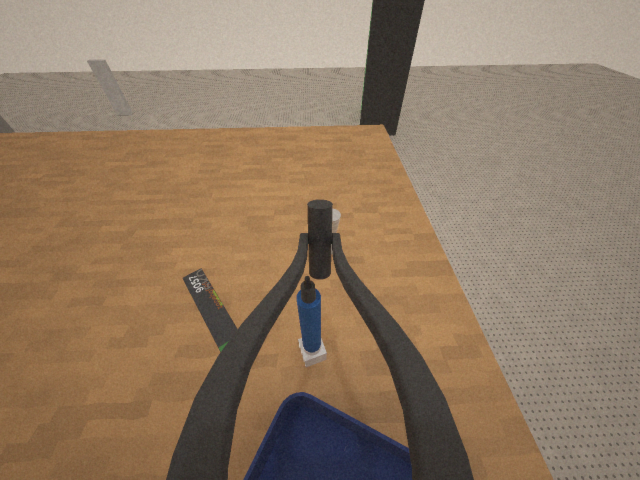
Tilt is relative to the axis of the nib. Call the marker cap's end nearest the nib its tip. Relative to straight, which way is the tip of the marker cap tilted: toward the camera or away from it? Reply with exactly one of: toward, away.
toward

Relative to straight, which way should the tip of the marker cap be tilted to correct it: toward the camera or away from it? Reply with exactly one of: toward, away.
away

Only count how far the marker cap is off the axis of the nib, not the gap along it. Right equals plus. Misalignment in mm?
8 mm

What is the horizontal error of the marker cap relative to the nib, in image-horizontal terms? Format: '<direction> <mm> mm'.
right 8 mm

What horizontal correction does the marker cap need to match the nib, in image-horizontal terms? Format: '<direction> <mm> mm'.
left 8 mm
